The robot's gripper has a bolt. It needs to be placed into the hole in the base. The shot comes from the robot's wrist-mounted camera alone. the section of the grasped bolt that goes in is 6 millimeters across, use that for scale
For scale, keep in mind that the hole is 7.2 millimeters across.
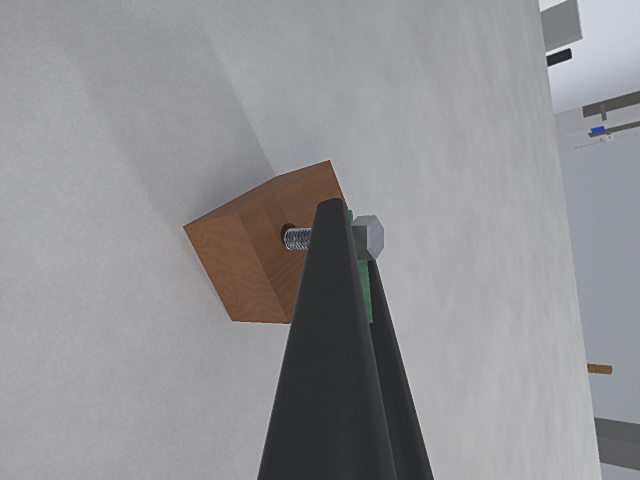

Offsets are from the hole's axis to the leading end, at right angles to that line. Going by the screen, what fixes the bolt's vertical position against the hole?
Bring it higher
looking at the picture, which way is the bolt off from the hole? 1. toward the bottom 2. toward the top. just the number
1
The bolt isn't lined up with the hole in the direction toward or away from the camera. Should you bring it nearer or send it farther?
Farther
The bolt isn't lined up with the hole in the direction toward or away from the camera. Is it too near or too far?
Too near
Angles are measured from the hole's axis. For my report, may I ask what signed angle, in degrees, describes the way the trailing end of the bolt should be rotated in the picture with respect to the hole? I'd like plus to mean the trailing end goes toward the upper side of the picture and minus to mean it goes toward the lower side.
+6.2°
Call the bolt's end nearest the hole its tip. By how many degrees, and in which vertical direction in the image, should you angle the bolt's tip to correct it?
6.2° down
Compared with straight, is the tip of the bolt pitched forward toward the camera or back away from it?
The tip is pitched forward toward the camera.
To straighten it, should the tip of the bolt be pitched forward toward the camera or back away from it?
The tip should be pitched back away from the camera.
